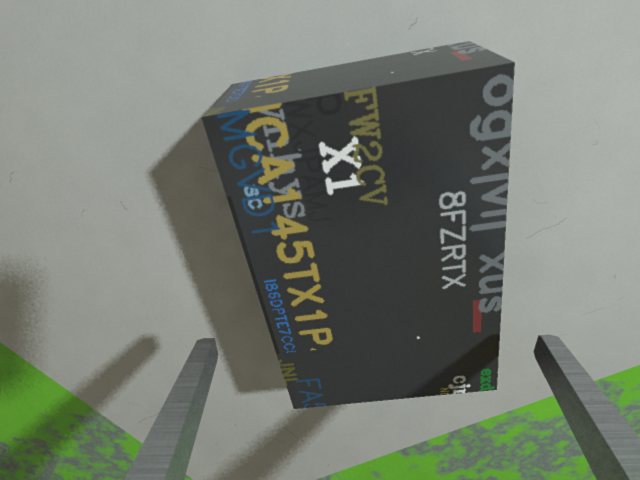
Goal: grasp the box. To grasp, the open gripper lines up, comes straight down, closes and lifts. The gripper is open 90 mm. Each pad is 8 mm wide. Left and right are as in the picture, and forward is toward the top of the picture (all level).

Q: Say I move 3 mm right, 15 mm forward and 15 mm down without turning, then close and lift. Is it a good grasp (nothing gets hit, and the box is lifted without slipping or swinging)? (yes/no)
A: yes
